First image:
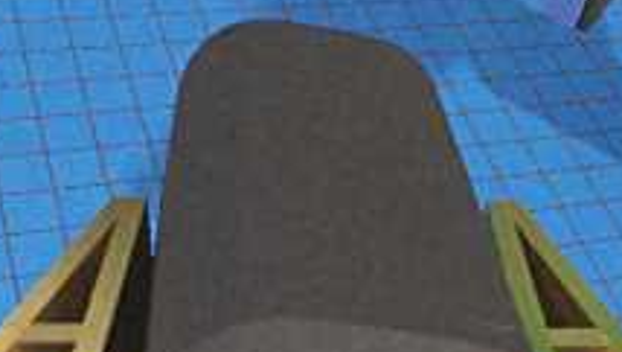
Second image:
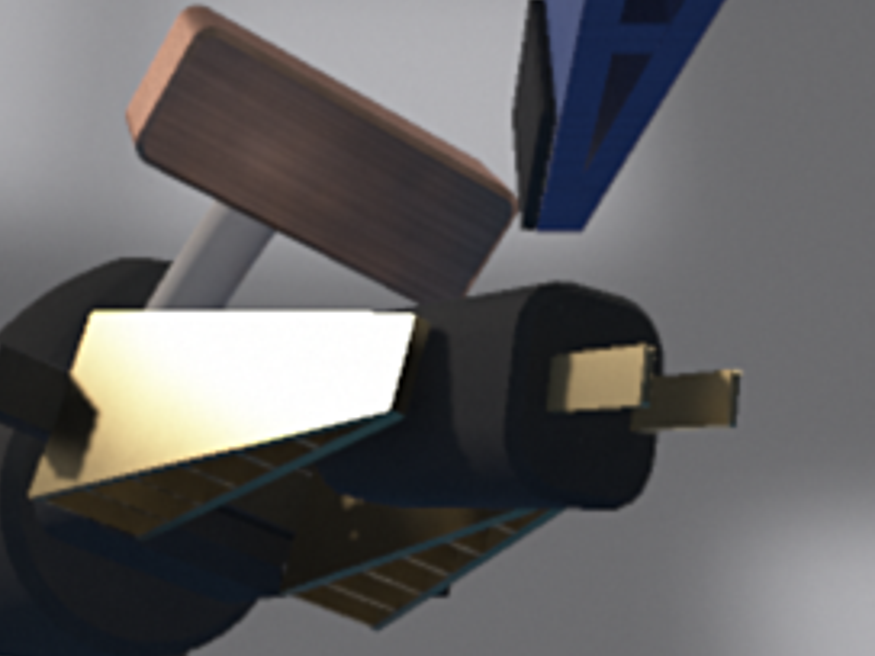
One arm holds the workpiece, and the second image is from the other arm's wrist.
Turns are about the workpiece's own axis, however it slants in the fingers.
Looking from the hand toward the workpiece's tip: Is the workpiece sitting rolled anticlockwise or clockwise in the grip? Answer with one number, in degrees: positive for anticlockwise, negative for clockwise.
-12
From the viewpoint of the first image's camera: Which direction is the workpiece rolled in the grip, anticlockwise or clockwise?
Clockwise
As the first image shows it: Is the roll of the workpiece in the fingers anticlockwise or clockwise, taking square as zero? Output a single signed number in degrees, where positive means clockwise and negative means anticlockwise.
12
